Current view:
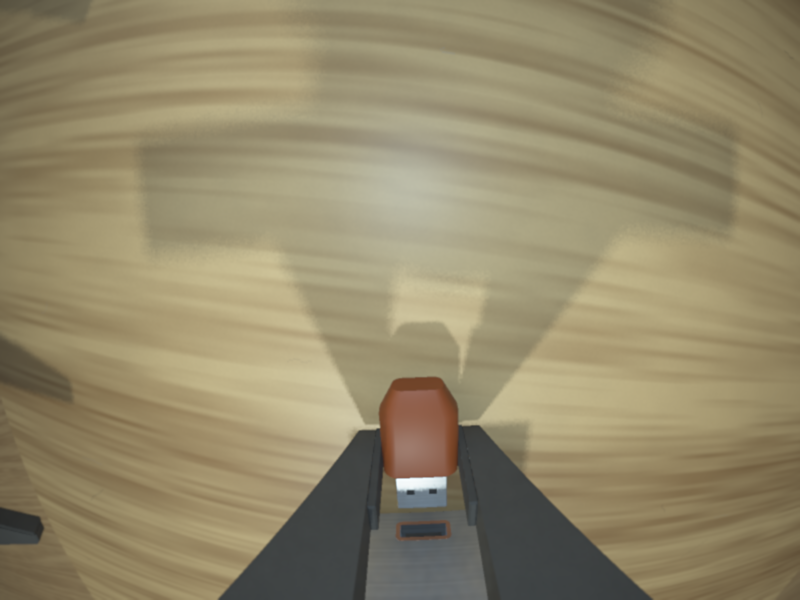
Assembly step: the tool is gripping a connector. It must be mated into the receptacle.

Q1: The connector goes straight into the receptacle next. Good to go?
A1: Yes. It's lined up and straight, so push it straight in.
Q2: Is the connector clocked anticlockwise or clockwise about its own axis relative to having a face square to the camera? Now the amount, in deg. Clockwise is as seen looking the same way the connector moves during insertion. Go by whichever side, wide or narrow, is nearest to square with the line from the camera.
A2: 0 degrees
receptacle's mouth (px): (423, 530)
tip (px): (422, 501)
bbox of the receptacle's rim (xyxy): [400, 523, 447, 537]
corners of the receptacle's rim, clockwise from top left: (400, 524), (445, 523), (447, 535), (400, 537)
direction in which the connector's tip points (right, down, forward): [0.04, 0.96, 0.28]
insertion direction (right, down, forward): [0.04, 0.96, 0.28]
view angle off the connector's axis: 46 degrees
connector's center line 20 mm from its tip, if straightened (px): (419, 438)
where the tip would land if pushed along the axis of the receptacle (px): (423, 530)
